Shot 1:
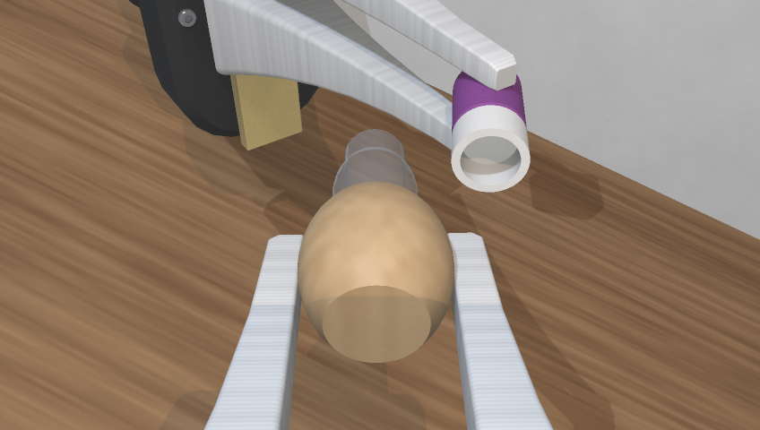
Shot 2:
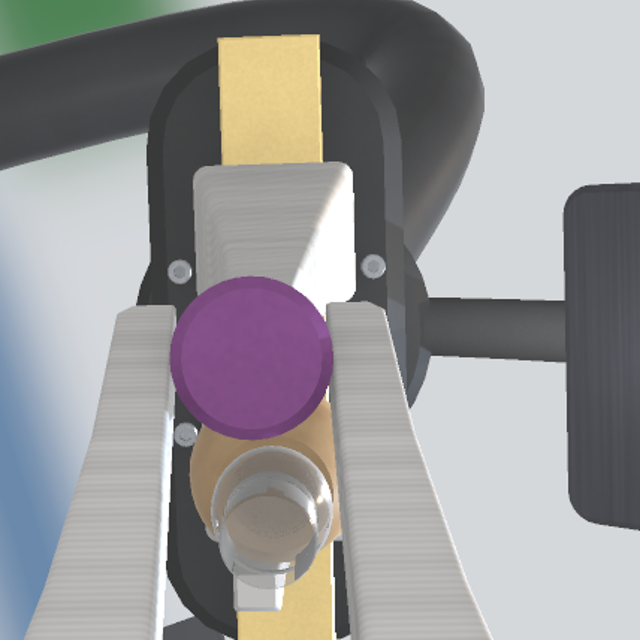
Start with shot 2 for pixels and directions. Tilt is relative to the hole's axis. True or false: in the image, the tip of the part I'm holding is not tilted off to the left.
False
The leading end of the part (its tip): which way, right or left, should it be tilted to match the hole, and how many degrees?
Right, 3°
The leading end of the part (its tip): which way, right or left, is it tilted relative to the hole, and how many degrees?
Left, 3°
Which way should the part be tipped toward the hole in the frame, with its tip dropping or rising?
rising
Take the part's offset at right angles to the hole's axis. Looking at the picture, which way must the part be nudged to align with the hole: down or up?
Up
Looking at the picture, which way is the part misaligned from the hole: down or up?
Down
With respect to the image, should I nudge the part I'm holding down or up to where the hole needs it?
up
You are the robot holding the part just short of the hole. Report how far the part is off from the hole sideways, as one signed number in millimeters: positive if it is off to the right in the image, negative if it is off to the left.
+1.6 mm
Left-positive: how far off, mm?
-1.6 mm
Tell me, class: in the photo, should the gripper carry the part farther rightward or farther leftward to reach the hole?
It should carry it farther leftward.
